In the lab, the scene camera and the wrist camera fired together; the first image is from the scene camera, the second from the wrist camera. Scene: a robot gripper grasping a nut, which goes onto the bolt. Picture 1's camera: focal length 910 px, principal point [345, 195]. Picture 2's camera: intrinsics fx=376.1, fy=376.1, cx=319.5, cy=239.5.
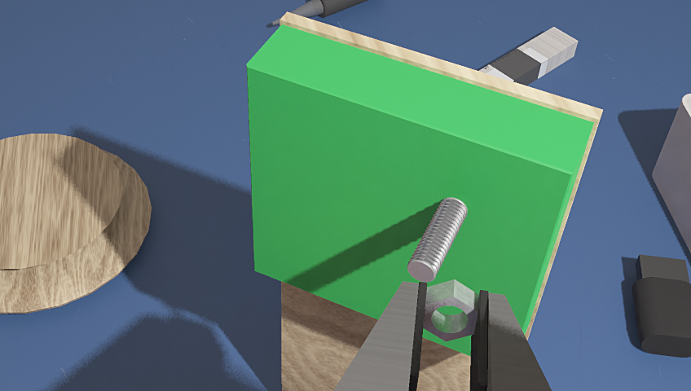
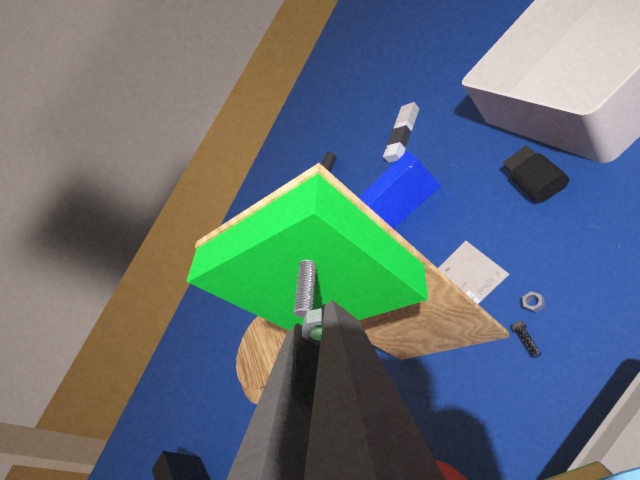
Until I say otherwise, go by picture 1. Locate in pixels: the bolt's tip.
[420, 271]

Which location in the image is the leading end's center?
[450, 301]

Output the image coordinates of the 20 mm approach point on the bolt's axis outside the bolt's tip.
[390, 329]

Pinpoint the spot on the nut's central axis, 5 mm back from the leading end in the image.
[449, 314]

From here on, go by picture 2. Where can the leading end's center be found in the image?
[320, 319]

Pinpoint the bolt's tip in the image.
[302, 314]

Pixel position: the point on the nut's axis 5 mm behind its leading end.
[320, 329]

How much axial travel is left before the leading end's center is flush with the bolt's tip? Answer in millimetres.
5.2 mm

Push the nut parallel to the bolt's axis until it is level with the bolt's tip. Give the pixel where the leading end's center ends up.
[320, 308]

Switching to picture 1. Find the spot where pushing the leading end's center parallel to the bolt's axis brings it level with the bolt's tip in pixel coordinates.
[457, 286]

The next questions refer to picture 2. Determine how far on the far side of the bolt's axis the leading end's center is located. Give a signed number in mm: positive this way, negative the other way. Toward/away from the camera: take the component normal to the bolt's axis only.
-6.9

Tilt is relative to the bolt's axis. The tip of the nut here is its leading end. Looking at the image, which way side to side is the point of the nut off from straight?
Left

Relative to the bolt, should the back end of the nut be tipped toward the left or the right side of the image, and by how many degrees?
Toward the left side, 3 degrees

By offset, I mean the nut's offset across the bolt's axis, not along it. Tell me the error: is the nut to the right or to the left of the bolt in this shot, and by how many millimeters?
To the right, 7.3 millimeters

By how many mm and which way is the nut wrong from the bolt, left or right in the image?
7.3 mm right

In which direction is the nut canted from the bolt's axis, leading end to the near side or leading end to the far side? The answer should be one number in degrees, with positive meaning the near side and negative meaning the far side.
-19

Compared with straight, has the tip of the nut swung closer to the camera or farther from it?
farther
